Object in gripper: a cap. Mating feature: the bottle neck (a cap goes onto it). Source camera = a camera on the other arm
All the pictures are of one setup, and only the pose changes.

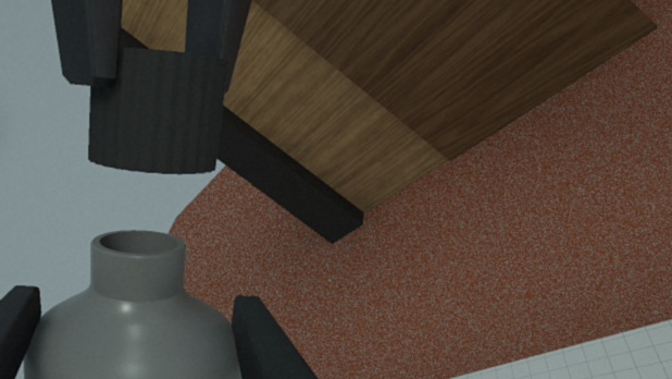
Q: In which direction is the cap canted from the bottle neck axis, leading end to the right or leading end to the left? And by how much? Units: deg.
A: 2° left

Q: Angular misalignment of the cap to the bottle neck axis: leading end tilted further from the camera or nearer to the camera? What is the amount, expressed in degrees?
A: 2° further

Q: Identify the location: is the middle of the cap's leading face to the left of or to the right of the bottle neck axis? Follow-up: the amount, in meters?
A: 0.0027 m right
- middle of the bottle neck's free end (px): x=138, y=241

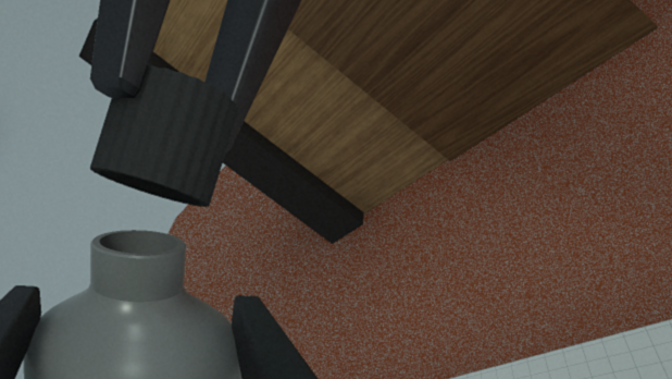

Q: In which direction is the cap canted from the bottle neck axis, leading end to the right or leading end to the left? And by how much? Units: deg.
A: 15° left

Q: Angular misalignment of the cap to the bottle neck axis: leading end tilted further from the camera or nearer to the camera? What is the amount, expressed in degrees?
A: 15° nearer

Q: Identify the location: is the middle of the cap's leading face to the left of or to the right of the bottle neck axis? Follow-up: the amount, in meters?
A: 0.0023 m right
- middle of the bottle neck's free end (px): x=138, y=241

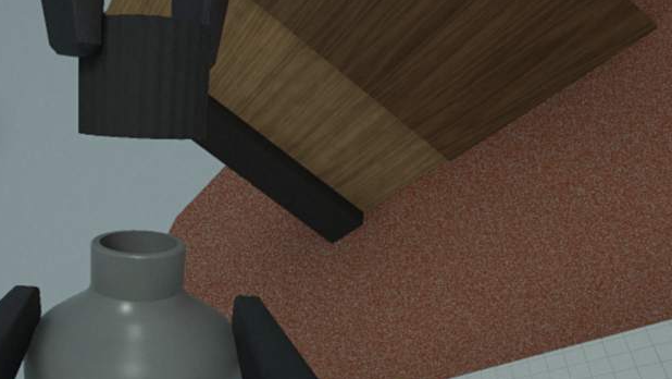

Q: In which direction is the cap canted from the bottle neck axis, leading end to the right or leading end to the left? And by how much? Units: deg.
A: 0°

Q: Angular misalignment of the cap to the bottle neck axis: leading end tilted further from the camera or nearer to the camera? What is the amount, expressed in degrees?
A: 0°

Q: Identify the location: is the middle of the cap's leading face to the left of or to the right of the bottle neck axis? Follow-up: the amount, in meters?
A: 0.0000 m
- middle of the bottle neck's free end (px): x=138, y=241
